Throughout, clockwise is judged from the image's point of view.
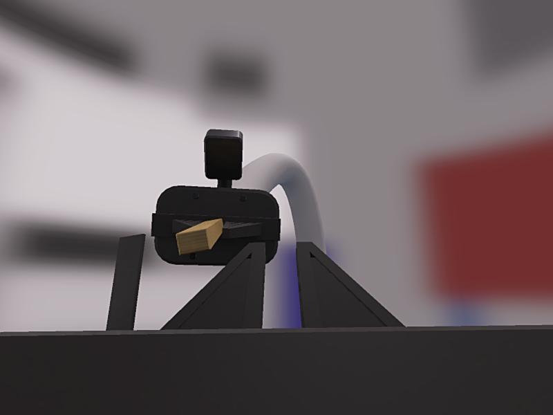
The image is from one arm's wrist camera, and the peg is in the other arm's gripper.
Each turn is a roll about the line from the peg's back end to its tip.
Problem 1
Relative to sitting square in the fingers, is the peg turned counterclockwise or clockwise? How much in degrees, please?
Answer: Counterclockwise, 13 degrees
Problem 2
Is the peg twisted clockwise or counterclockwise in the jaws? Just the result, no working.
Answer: Counterclockwise
